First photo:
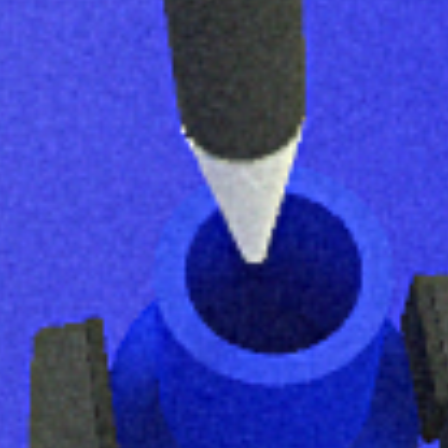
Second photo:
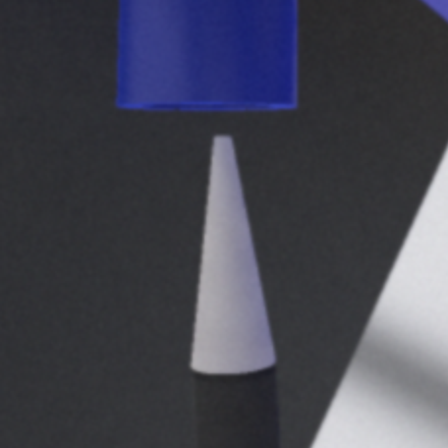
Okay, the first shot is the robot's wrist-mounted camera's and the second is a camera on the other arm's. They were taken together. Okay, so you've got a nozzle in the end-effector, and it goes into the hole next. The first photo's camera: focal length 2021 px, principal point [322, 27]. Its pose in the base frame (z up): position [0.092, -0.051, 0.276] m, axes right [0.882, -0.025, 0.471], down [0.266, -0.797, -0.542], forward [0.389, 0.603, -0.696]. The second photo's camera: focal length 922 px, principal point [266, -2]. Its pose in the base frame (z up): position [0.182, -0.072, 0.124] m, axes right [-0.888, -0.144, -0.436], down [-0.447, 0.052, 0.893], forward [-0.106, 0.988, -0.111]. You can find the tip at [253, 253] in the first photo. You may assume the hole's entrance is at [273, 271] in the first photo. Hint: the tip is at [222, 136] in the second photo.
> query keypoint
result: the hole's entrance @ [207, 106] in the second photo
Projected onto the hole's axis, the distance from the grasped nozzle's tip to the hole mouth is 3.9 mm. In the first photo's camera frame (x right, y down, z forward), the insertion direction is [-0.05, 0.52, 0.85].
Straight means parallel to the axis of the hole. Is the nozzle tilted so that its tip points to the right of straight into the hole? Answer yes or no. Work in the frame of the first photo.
yes
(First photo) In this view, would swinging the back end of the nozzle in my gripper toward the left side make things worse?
Yes
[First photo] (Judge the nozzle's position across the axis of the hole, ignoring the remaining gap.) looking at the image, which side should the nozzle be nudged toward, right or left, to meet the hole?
right
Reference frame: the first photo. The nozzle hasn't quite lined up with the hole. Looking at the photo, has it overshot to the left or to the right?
It has overshot to the left.
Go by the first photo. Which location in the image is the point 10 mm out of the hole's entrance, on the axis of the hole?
[277, 225]
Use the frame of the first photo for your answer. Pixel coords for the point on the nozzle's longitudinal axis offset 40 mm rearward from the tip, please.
[236, 35]
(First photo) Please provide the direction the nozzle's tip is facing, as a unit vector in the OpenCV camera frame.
[0.00, 0.52, 0.86]
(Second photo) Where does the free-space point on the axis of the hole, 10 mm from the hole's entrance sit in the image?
[206, 185]
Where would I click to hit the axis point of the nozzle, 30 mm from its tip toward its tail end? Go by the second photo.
[234, 379]
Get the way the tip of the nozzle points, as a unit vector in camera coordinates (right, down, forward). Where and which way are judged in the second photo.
[-0.06, -0.99, 0.15]
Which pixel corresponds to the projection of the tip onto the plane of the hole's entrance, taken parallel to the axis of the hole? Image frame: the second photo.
[222, 106]
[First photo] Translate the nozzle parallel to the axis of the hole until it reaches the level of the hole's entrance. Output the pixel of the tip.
[253, 270]
